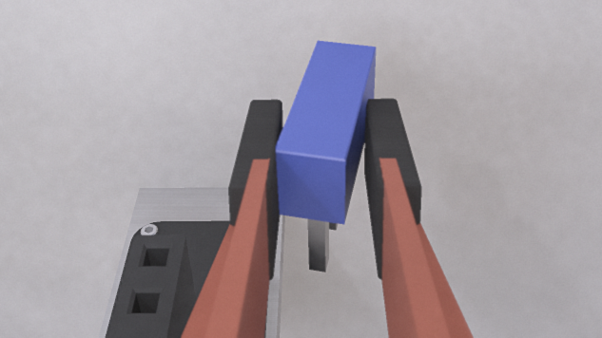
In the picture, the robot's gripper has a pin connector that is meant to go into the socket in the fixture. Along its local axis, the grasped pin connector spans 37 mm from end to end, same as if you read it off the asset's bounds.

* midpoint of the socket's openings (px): (145, 300)
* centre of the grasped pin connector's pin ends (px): (330, 223)
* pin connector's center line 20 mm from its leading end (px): (329, 157)
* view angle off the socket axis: 39 degrees
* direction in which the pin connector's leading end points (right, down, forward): [0.01, 0.81, 0.59]
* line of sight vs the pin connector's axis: 43 degrees

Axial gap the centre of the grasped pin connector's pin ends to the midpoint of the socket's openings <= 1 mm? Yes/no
yes
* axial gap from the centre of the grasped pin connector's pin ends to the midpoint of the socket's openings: 0 mm
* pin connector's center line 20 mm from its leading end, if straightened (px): (329, 157)
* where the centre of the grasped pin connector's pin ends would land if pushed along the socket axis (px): (330, 223)

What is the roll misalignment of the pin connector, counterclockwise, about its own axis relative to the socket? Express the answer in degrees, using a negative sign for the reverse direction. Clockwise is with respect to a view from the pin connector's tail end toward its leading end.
-12

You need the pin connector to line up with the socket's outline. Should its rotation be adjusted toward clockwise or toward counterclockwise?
It should be adjusted toward counterclockwise.

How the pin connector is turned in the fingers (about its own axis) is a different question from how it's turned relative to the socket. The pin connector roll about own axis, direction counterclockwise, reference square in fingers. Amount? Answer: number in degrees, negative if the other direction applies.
-12

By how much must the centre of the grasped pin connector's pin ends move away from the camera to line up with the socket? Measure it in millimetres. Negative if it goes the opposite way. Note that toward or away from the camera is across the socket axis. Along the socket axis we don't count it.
-14

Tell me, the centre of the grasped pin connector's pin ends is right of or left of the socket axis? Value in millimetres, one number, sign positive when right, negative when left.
41

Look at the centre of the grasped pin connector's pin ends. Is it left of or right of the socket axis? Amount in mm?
41 mm right
